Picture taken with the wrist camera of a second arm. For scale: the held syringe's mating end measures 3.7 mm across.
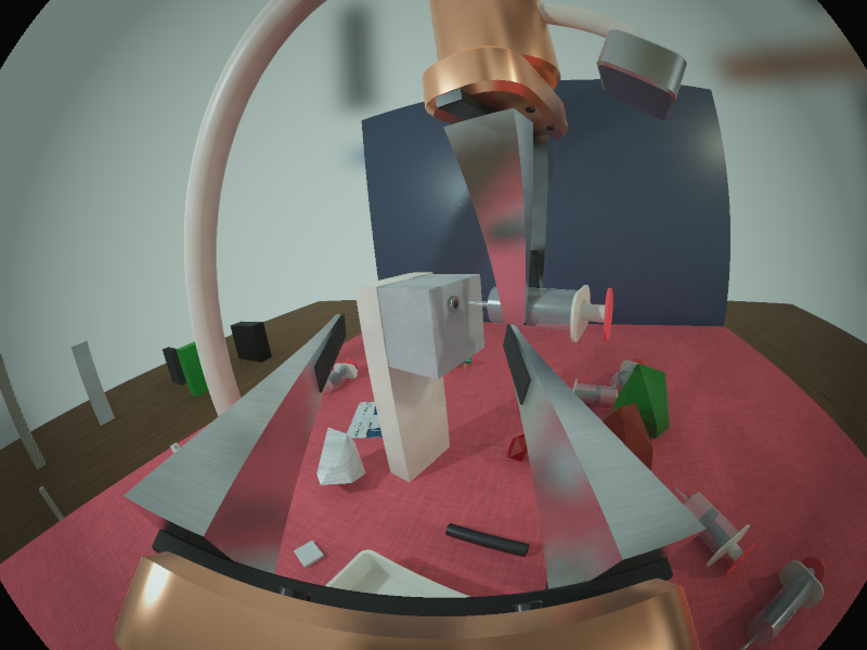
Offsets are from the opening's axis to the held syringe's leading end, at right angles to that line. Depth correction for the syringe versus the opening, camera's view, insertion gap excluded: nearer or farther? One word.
nearer

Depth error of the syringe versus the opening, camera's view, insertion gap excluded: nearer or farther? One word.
farther

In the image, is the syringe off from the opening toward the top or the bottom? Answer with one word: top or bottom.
top

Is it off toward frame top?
Yes

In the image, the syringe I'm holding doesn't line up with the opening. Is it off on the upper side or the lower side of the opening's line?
upper
